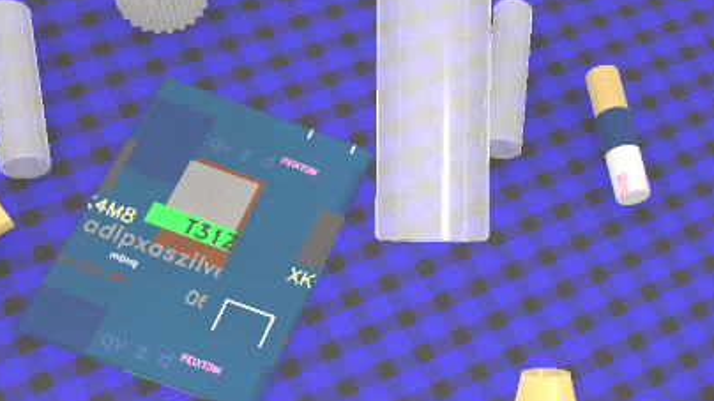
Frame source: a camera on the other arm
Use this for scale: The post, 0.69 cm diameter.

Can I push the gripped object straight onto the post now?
Not yet. Shift the gripped object 1.3 cm to the right and 0.1 cm further from the camera. Then slide it straight on.
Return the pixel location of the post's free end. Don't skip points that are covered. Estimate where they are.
(545, 372)
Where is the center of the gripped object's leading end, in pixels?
(432, 239)
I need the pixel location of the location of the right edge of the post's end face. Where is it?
(569, 372)
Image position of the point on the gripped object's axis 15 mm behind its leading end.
(433, 101)
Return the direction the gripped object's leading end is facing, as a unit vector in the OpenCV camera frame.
[-0.01, 1.00, 0.03]
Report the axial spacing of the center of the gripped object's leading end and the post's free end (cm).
1.5 cm
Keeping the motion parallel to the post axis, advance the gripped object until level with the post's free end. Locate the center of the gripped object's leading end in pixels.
(430, 373)
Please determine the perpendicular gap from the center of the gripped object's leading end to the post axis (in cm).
1.3 cm
